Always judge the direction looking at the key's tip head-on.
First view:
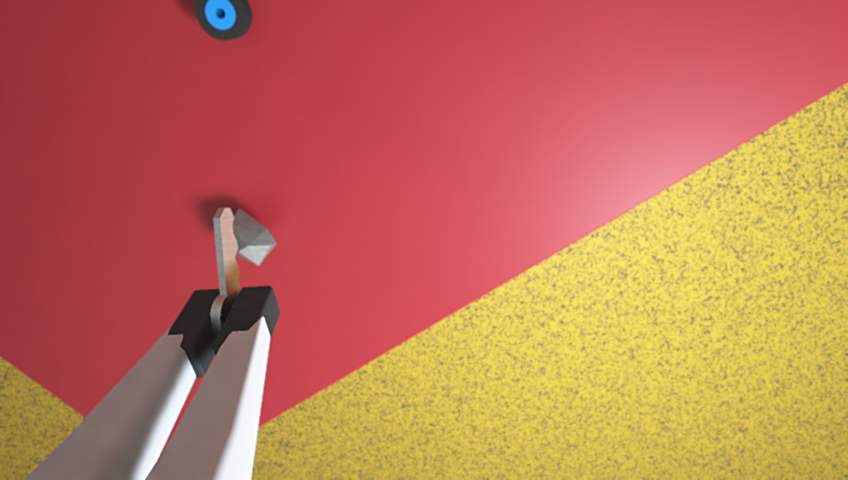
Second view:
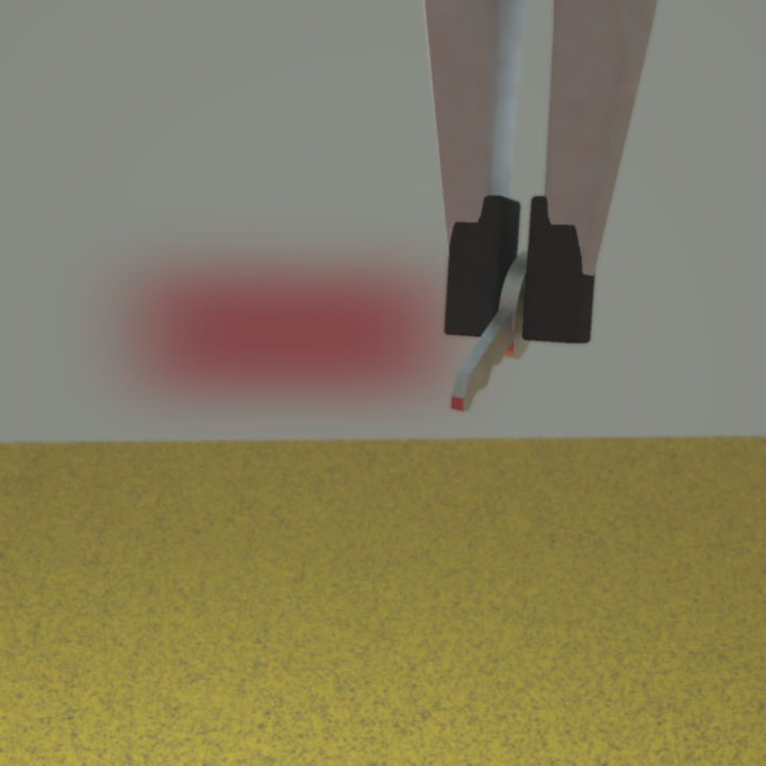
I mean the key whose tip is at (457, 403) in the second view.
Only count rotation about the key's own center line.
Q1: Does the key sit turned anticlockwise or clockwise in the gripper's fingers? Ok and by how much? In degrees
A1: 9 degrees clockwise
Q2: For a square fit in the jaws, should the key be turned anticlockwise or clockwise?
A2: anticlockwise
